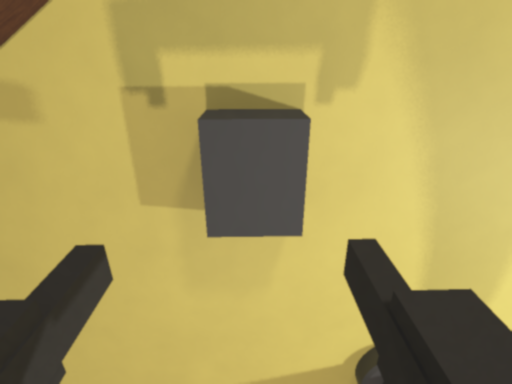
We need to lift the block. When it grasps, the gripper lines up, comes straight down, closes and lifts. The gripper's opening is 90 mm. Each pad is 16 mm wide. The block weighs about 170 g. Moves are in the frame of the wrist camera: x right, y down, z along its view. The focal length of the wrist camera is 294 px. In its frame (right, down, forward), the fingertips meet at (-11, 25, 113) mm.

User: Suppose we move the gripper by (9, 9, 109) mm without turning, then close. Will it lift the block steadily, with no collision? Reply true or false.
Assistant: false
